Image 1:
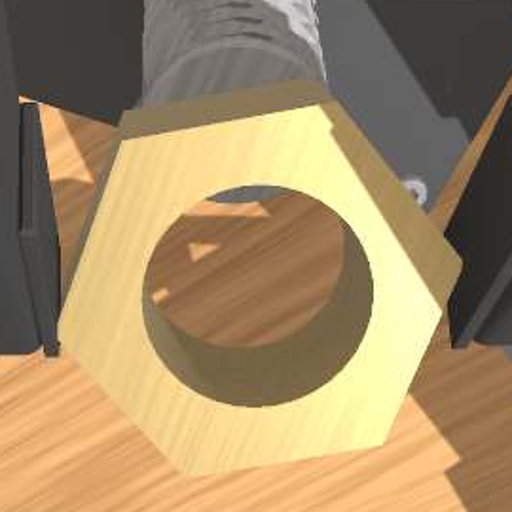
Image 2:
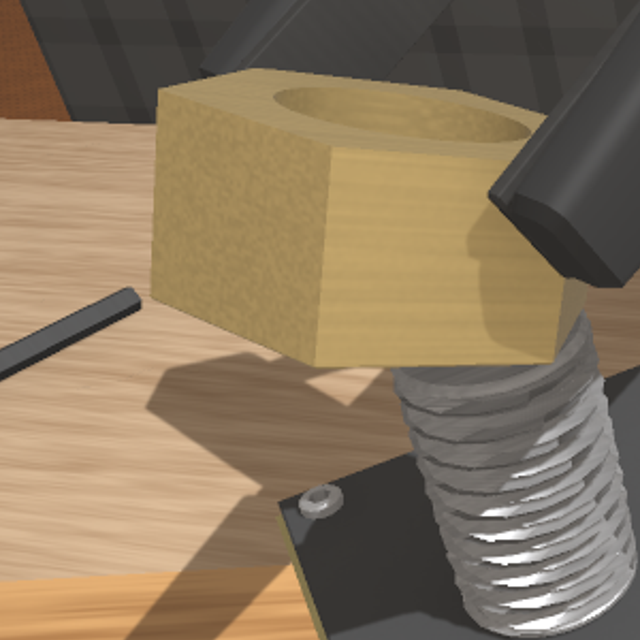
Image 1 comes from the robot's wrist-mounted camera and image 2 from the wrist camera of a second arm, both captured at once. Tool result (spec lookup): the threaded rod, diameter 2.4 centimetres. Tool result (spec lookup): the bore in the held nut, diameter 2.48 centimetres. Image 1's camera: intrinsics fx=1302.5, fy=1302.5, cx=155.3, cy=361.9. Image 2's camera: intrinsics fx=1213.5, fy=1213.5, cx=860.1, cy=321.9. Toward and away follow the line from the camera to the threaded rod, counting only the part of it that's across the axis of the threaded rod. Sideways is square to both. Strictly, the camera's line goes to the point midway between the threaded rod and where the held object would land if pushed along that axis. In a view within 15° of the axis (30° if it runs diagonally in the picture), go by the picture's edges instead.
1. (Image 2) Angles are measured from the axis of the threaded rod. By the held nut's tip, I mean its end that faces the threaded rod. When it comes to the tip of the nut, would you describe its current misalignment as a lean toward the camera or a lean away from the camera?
Toward
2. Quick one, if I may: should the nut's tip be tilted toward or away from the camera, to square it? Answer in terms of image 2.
Away
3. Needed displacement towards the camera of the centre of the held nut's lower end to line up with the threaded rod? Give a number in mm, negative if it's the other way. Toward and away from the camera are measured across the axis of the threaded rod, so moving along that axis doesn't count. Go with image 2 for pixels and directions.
-6.1
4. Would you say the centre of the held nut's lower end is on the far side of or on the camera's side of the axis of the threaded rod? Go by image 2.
camera's side
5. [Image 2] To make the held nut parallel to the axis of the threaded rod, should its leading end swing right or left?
right
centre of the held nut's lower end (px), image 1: (242, 251)
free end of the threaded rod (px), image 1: (236, 128)
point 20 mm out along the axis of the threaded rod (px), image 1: (242, 223)
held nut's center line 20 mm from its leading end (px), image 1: (257, 298)
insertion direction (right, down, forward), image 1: [0.01, -0.66, 0.75]
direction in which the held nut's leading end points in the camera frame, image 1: [-0.02, -0.33, 0.94]
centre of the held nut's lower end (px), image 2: (389, 302)
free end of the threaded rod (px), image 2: (488, 332)
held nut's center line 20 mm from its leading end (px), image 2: (407, 117)
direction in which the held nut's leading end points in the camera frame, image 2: [-0.20, 0.94, 0.27]
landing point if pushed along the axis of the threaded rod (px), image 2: (413, 379)
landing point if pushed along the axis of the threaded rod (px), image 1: (239, 203)
